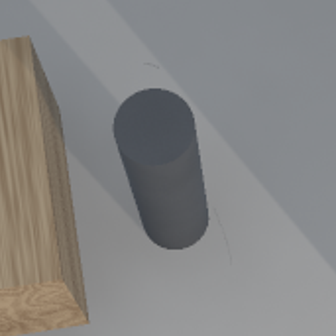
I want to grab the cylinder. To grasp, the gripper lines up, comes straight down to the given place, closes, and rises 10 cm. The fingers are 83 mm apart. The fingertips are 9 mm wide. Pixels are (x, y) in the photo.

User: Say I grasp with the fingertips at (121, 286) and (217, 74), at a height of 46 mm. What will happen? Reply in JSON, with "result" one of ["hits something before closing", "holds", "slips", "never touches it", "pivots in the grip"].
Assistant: {"result": "holds"}
